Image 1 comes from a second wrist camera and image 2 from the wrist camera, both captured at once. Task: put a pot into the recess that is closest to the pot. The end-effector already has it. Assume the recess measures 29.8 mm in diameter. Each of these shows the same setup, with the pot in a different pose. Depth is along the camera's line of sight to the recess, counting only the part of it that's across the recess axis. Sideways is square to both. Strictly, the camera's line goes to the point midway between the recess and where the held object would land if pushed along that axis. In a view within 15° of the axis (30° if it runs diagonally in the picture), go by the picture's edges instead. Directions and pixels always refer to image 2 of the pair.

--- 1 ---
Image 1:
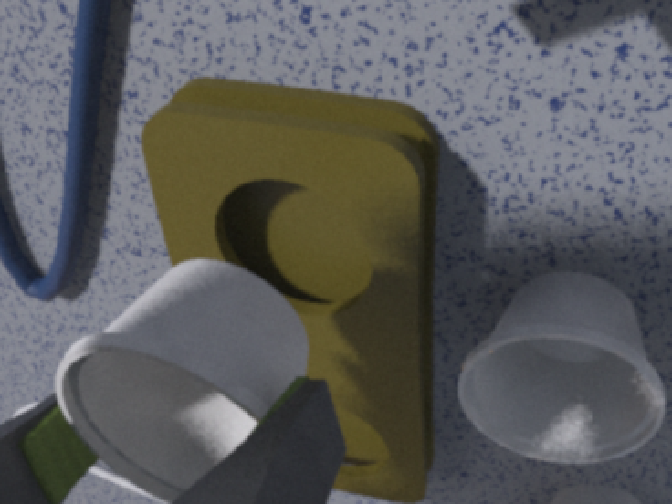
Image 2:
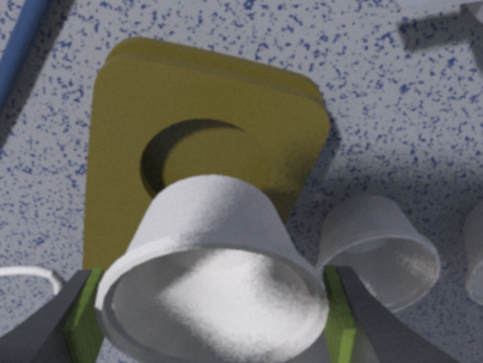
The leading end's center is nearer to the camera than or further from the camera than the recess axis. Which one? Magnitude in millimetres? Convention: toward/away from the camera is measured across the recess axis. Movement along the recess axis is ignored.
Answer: 6 mm nearer
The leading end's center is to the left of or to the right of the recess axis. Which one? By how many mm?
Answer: 2 mm right
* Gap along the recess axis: 23 mm

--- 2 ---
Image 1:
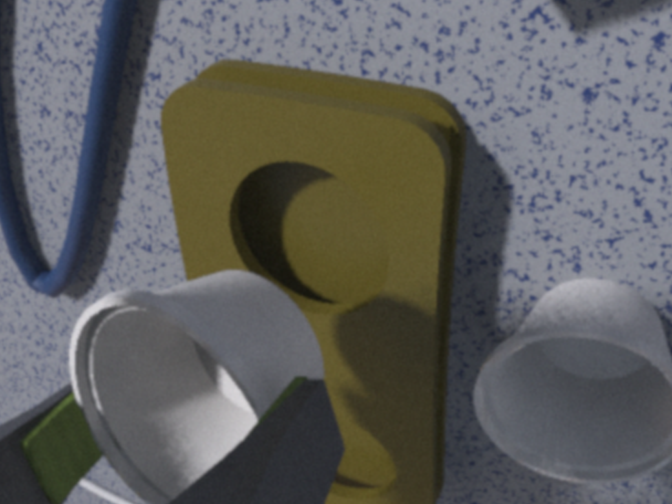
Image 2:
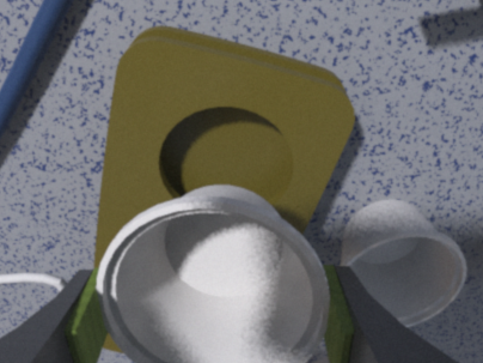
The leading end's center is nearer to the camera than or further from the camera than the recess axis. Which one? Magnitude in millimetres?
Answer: 3 mm further
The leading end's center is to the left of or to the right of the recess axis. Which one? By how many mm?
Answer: 1 mm right
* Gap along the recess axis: 22 mm

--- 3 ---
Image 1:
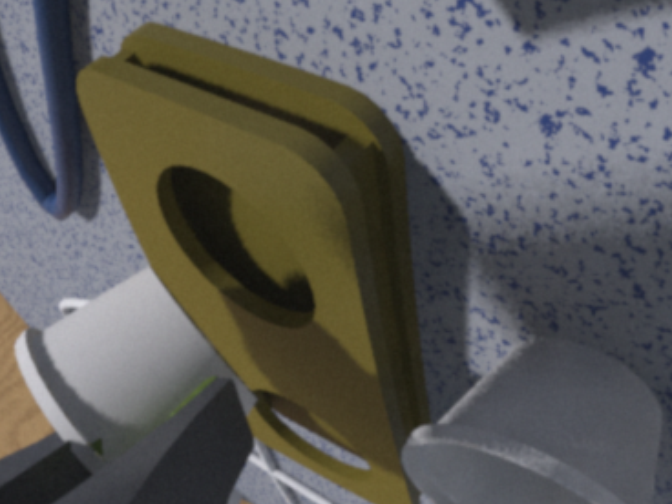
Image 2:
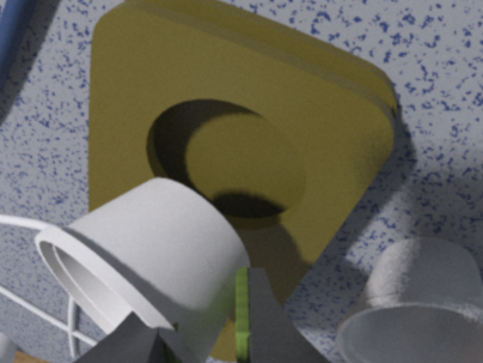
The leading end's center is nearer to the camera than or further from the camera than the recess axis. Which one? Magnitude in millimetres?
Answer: 7 mm further
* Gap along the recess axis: 9 mm

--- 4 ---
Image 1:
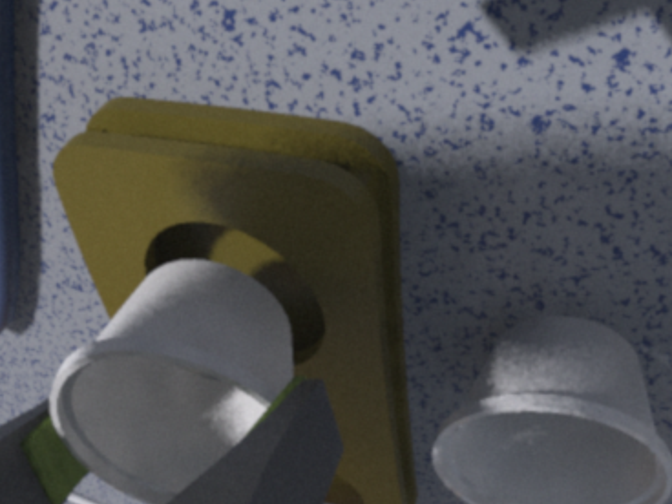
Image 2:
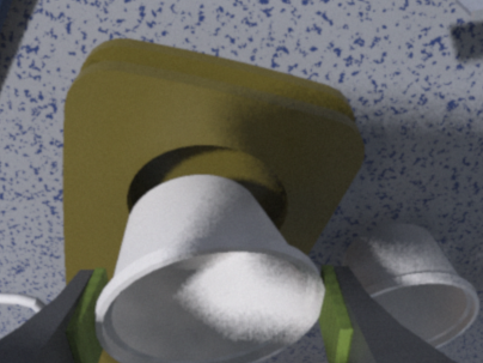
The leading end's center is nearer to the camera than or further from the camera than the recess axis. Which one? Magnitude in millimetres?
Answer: 1 mm further
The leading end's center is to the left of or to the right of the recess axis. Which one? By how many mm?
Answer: 2 mm left
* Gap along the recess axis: 4 mm

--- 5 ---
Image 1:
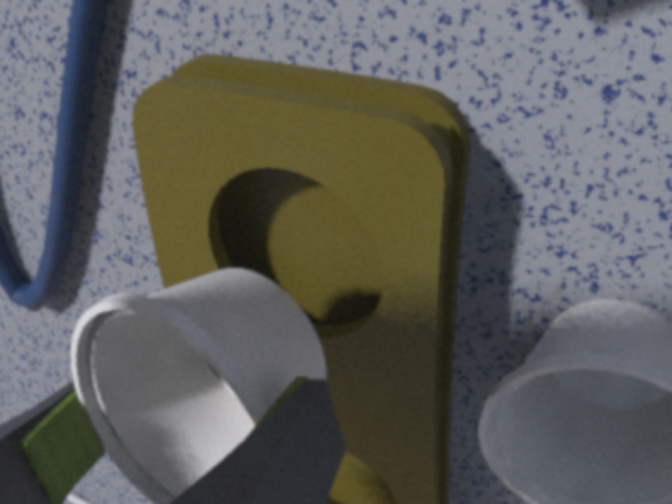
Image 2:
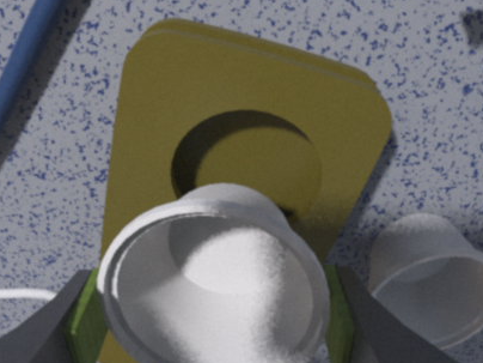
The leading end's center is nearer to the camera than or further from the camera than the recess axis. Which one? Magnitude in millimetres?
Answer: 7 mm further
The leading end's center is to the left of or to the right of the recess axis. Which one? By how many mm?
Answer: 3 mm left
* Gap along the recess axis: 11 mm
